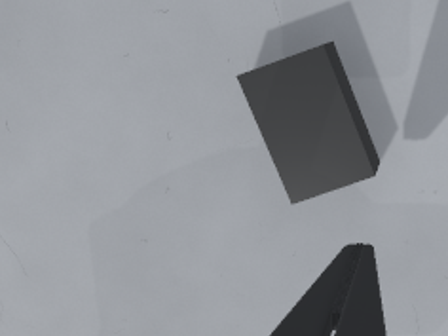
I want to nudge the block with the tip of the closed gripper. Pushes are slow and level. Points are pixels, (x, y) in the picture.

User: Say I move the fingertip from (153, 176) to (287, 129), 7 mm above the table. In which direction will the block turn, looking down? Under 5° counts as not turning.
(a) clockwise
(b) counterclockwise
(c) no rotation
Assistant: c
